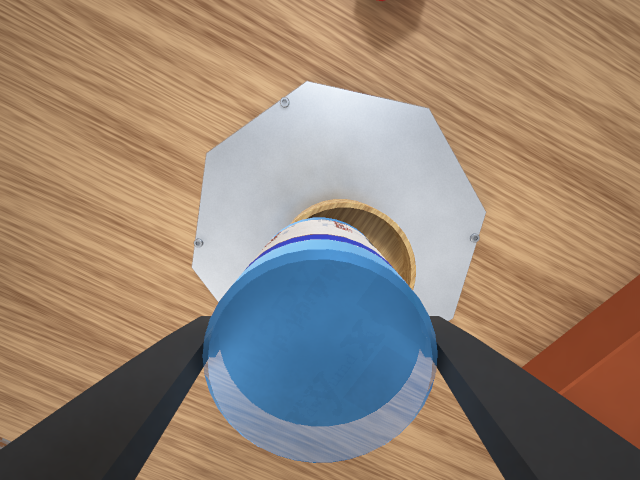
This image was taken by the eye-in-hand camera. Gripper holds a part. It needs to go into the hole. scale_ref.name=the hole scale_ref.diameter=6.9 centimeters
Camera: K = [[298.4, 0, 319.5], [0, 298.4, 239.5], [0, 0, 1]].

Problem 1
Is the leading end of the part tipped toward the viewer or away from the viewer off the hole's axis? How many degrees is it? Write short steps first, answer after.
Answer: If it were straight, the part would be seen about 18° from end-on
It's seen about 18° from end-on
Its rear end leans 18 - 18 = 0°
So: 0°
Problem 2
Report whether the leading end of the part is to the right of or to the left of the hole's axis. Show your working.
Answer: Leading end at (319, 278), hole at (343, 275)
Gap along the axis ≈ 8.0 mm
Pushed straight in, it lands at (319, 273)
Its miss has a component of 23.4 px to the left
Scale that way ≈ 1.97 px/mm
Offset = 23.4 / 1.97 = 11.9 mm
So: Left
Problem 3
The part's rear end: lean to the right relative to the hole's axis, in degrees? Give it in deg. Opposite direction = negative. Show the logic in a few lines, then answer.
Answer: Leading end at (319, 278)
50 mm back along its center line: (319, 327)
If it were straight, that would be at (319, 328)
The difference has a component of 0.5 px to the right
At about 3.16 px/mm, that's 0.5 / 3.16 = 0.2 mm
Its rear end leans asin(0.2 / 50) = 0° that way
So: 0
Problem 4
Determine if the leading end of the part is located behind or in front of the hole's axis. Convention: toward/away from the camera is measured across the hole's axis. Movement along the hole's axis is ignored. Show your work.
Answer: Leading end at (319, 278), hole at (343, 275)
Gap along the axis ≈ 8.0 mm
Pushed straight in, it lands at (319, 273)
Its miss has a component of 4.9 px toward the viewer
Scale that way ≈ 1.89 px/mm
Offset = 4.9 / 1.89 = 2.6 mm
So: In front
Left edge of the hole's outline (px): (276, 283)
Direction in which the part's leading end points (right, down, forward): [0.00, -0.19, 0.98]
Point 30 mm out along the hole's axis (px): (349, 298)
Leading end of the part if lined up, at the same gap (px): (344, 280)
